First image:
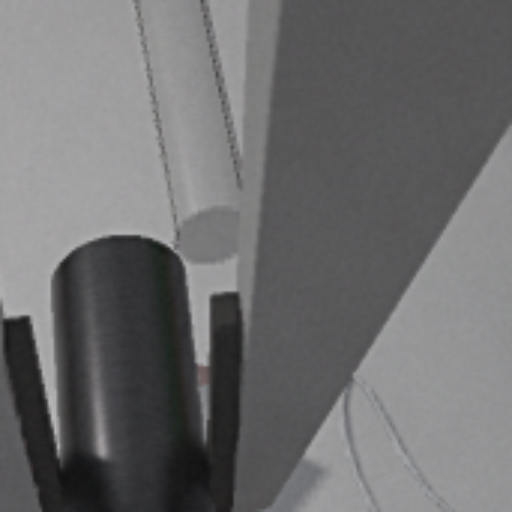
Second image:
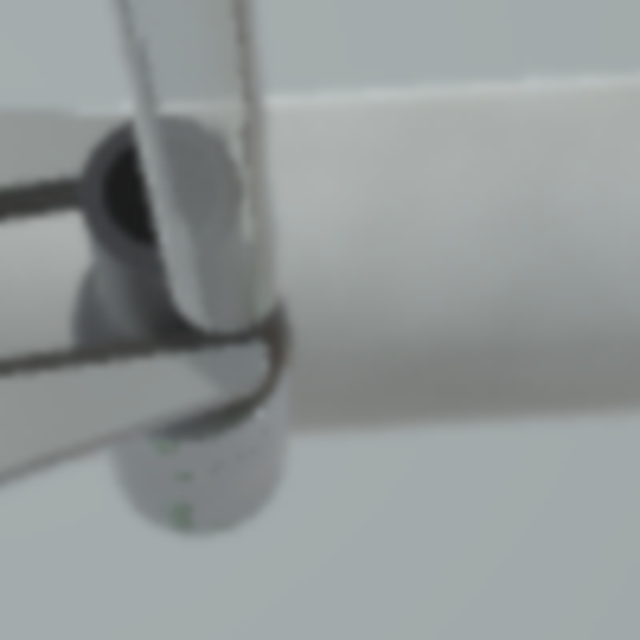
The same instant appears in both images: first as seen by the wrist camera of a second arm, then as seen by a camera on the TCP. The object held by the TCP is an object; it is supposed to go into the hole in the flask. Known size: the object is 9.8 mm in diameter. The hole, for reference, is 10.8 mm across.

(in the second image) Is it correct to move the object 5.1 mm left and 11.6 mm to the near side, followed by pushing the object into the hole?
No. That move goes the wrong way. Swing the object's rear end 3 degrees to the near side, pivoting on its tip. Shift the object 5.1 mm left and 11.6 mm to the far side. Then guide it straight in.

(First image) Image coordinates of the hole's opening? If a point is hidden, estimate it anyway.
(118, 282)

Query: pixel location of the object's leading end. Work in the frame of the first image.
(213, 236)

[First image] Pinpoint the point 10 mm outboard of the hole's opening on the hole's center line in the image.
(112, 216)

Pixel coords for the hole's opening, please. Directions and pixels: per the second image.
(159, 191)

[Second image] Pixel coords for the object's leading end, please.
(226, 278)

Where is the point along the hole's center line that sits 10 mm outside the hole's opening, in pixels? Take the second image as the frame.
(155, 159)

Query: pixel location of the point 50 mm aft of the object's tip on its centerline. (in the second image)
(193, 67)

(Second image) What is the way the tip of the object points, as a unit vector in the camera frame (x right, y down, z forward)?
[0.15, 0.35, 0.92]

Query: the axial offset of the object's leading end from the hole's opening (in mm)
9.6 mm

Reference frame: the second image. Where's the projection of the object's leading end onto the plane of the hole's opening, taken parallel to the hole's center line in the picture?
(228, 305)

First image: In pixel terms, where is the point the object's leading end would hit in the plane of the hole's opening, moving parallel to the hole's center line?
(222, 298)

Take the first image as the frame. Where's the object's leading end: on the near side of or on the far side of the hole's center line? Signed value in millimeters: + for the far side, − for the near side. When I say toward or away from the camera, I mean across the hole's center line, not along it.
+5.3
